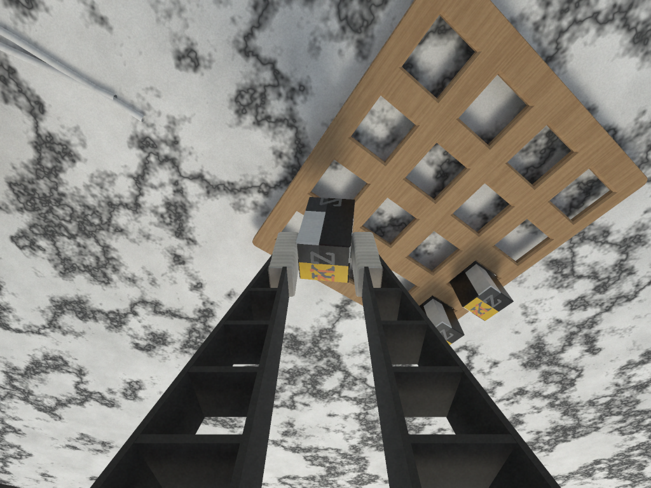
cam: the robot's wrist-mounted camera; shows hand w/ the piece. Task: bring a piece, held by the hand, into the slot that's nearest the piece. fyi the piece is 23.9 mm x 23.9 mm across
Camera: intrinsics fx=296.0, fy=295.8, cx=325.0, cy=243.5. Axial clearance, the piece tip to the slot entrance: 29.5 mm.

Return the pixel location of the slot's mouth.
(338, 188)
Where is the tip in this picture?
(332, 216)
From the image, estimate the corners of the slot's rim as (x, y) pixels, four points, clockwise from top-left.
(334, 160), (368, 184), (342, 214), (309, 193)
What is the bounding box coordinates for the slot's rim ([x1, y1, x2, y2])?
[309, 160, 368, 214]
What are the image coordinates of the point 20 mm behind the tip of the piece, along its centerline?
(327, 239)
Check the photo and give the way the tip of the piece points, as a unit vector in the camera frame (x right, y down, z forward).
[0.12, -0.66, 0.74]
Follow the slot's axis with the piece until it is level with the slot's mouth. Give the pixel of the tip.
(332, 194)
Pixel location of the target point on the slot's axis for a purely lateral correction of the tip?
(339, 209)
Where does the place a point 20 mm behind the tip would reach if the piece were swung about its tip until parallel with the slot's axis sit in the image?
(331, 234)
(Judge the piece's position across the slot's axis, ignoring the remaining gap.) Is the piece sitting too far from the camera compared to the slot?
Yes
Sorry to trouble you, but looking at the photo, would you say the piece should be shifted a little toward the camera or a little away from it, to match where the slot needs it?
toward
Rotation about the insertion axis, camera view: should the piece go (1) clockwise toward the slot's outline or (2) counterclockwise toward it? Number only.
1
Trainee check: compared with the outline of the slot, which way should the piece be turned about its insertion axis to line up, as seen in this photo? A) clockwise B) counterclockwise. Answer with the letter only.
A
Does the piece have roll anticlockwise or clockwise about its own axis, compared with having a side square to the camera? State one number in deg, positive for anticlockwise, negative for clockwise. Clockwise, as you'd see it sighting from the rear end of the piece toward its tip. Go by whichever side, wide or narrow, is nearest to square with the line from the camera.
8
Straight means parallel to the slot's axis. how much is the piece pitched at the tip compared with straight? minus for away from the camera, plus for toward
+9°
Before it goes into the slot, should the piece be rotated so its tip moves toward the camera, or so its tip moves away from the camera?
It should be rotated so its tip moves away from the camera.
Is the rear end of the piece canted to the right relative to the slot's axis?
No
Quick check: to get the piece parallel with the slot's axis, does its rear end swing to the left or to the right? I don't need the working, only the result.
Right
